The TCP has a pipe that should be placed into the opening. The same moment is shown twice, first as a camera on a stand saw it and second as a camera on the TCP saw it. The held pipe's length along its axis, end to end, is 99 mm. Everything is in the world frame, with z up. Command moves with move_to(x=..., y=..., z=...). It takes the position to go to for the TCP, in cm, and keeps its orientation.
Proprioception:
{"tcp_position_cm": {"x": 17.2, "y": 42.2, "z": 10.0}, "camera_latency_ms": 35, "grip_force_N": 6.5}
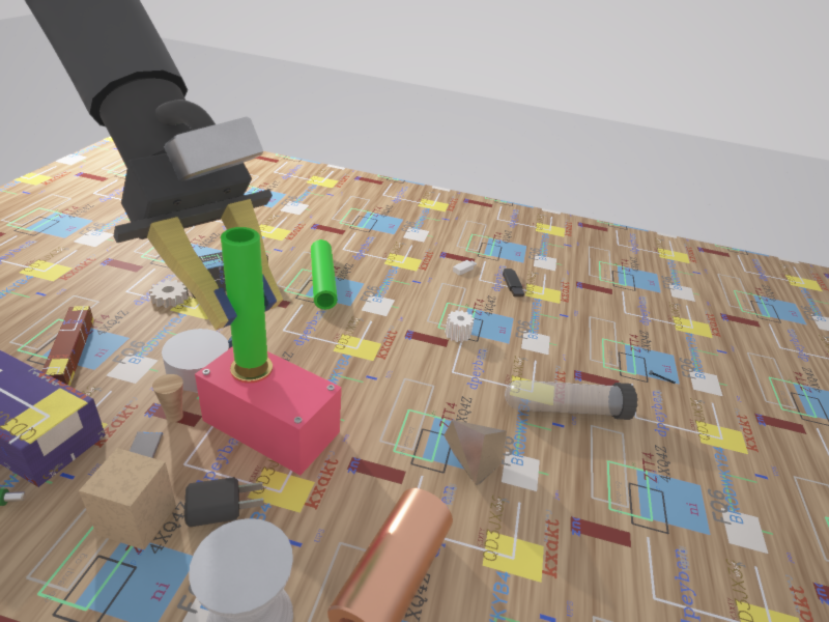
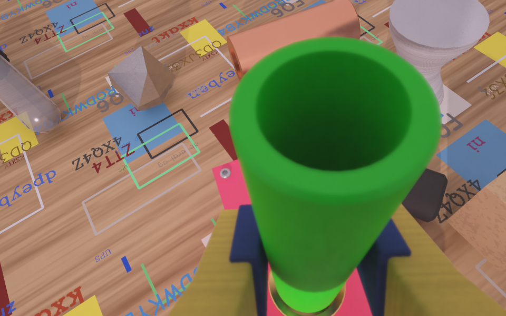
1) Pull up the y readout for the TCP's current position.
42.2
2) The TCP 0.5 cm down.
move_to(x=17.2, y=42.2, z=9.5)
